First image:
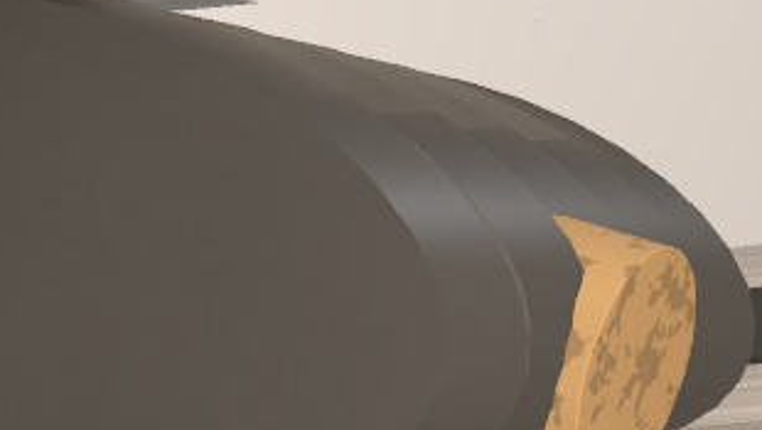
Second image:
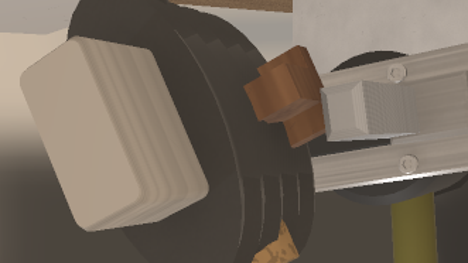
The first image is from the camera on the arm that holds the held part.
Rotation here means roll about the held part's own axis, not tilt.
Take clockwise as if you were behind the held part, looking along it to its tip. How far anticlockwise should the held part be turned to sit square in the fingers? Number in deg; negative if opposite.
17
